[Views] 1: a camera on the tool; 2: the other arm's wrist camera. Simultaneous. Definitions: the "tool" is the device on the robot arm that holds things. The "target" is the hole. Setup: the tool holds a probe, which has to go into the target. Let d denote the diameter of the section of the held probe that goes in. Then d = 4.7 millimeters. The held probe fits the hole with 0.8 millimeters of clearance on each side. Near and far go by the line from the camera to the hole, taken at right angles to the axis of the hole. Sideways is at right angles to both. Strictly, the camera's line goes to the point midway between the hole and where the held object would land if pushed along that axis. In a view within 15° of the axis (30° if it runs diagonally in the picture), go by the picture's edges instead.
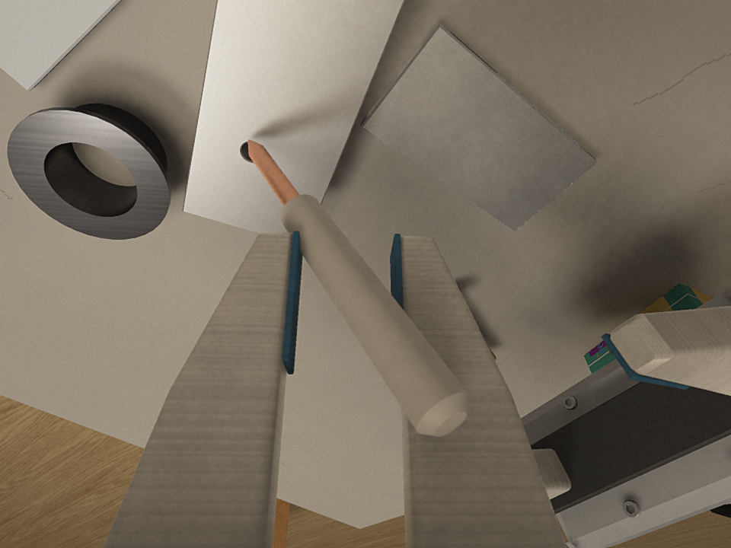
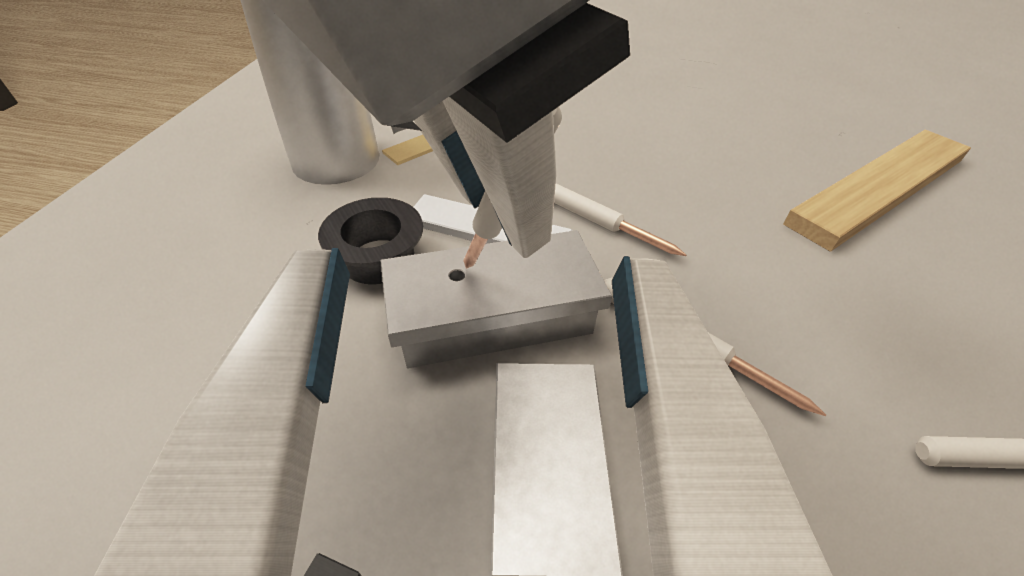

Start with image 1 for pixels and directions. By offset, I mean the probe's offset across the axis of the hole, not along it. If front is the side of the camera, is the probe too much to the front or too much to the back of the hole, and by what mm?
Too much to the front, 4 mm.
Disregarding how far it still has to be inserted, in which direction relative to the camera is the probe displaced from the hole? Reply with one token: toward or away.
toward
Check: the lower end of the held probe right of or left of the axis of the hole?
Left
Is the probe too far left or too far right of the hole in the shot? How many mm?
Left, 2 mm
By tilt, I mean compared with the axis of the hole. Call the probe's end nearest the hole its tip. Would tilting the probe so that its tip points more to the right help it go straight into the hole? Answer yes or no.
yes
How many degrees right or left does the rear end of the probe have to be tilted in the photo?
25° left.
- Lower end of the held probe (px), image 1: x=249, y=140
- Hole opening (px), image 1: x=252, y=152
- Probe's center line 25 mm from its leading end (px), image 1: x=281, y=185
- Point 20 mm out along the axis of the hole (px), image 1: x=239, y=190
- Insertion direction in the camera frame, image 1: [-0.01, -0.69, 0.73]
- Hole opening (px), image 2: x=457, y=275
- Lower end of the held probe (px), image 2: x=466, y=267
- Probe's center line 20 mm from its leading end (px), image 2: x=476, y=247
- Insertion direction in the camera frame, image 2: [0.00, 0.68, 0.73]
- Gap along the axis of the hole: 2 mm
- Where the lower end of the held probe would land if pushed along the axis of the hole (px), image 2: x=466, y=270
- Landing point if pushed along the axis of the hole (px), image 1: x=249, y=138
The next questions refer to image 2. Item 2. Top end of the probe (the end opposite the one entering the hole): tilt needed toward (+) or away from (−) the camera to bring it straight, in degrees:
-25°
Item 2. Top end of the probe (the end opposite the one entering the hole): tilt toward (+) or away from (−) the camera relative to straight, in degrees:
25°
